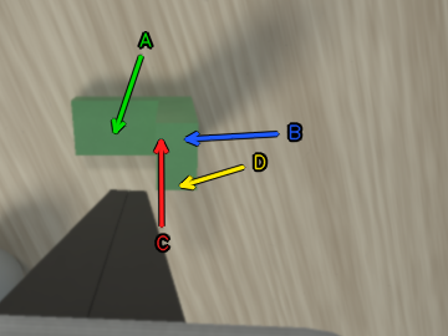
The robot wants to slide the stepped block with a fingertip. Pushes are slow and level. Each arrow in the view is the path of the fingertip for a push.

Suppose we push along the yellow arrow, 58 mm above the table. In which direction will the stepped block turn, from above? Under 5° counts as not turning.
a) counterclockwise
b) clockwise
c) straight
b
